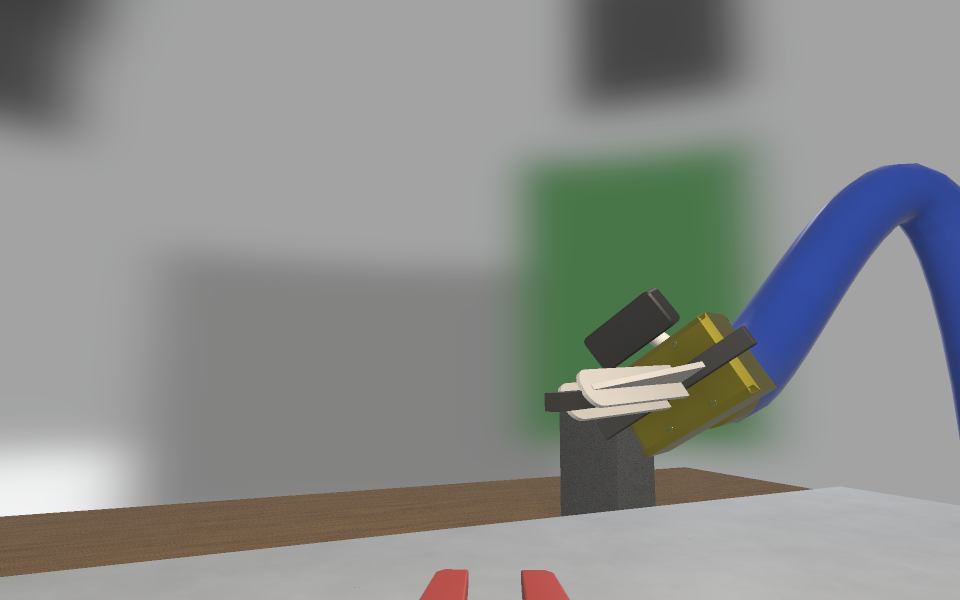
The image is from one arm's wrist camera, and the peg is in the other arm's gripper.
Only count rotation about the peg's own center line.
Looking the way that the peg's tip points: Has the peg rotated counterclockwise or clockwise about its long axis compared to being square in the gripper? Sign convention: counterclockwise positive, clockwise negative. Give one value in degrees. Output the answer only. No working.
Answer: 31
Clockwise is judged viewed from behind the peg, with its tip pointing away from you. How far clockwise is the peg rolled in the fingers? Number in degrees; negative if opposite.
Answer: -31
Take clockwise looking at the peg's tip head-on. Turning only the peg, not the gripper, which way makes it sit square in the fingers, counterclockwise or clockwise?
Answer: counterclockwise
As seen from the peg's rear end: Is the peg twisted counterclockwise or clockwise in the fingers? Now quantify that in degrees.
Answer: 31° counterclockwise
